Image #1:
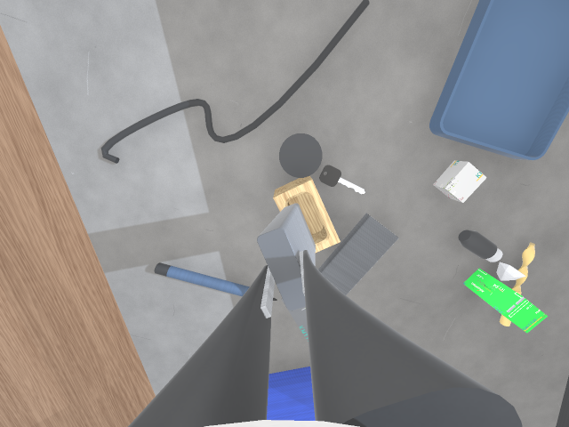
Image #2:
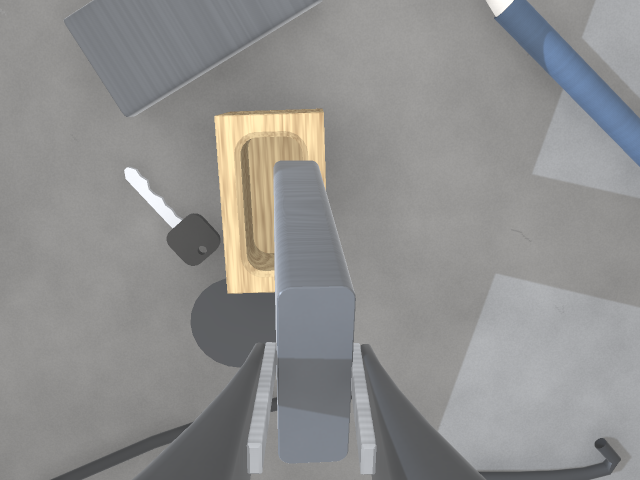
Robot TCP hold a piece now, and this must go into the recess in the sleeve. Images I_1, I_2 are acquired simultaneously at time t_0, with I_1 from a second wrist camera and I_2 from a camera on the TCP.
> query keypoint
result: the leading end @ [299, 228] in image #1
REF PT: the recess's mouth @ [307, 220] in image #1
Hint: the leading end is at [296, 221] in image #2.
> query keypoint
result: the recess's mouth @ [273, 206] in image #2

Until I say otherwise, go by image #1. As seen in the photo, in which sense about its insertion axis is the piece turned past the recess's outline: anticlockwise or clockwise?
clockwise

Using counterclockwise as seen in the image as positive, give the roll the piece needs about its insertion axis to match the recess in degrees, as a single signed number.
3

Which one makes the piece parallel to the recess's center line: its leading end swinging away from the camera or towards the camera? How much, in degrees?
Towards, 8 deg

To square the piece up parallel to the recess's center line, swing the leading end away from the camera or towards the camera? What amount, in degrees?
Towards, 8 deg

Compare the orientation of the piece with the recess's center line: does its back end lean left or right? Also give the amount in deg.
Left, 6 deg
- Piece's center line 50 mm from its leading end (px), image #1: [293, 246]
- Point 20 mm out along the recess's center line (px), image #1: [310, 228]
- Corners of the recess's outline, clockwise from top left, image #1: [285, 202], [307, 191], [329, 238], [307, 248]
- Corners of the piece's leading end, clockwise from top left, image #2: [273, 160], [319, 160], [316, 276], [274, 277]
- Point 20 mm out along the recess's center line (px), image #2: [269, 218]
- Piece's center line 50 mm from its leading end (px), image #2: [304, 290]
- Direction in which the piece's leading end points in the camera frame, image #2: [-0.08, -0.39, 0.92]
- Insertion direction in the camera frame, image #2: [-0.01, -0.25, 0.97]
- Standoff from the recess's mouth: 14.8 mm
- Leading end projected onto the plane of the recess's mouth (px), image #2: [297, 212]
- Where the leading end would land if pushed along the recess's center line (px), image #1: [298, 222]
